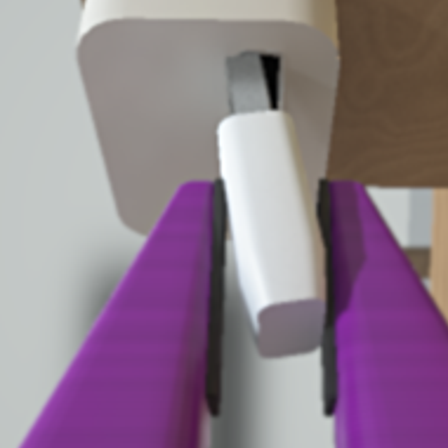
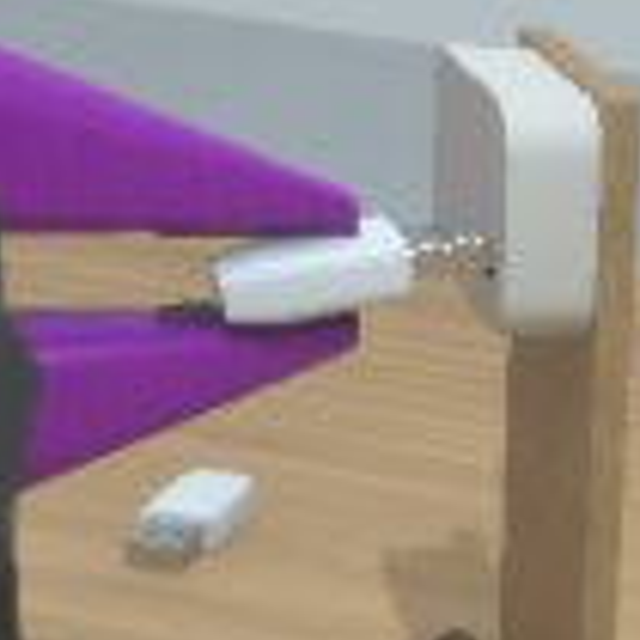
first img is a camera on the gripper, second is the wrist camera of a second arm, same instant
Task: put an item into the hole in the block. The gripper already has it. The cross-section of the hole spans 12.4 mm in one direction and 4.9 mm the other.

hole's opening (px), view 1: (261, 88)
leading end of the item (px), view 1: (243, 88)
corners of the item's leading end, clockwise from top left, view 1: (224, 55), (258, 51), (260, 117), (228, 121)
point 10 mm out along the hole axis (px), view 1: (260, 144)
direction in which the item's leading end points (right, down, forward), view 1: [-0.16, -0.80, 0.58]
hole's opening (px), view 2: (485, 256)
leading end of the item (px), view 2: (482, 241)
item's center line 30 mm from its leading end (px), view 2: (270, 280)
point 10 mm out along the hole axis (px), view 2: (415, 257)
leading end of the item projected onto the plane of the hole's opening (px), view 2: (486, 241)
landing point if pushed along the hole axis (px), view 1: (243, 84)
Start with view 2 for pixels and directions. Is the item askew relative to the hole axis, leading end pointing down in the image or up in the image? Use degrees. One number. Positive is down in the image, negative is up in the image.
-9
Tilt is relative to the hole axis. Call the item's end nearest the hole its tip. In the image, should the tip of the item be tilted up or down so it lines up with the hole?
down
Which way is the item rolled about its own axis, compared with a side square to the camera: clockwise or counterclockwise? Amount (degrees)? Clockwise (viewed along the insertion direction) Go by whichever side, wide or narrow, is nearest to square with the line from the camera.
Unclear from this view: somewhere between 25° clockwise and 9° counterclockwise. I'd look again from closer, or from another side.
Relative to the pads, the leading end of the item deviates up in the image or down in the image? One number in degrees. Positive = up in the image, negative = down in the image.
9
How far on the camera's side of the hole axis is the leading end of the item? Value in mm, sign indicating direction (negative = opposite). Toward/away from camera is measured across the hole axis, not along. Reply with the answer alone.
1.3
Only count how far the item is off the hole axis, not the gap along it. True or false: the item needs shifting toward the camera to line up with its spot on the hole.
False
